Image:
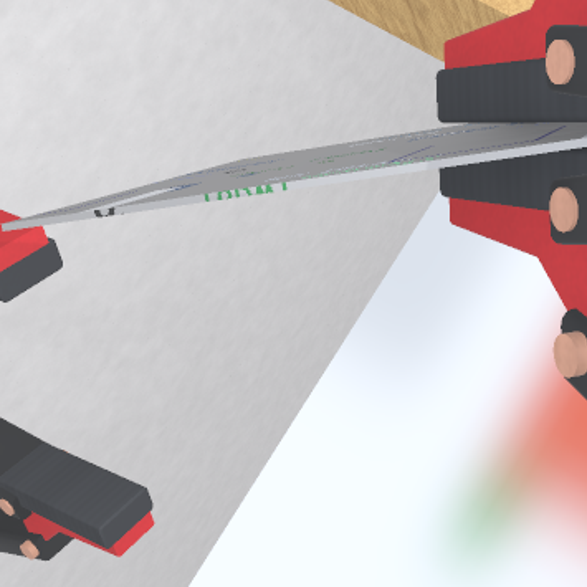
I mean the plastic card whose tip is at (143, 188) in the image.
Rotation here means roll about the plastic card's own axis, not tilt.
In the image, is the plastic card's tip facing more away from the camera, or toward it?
Away
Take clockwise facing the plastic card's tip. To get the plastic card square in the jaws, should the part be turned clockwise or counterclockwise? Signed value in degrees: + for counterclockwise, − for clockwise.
5.2
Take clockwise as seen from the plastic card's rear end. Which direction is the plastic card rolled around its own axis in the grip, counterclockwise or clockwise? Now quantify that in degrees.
5.2° counterclockwise
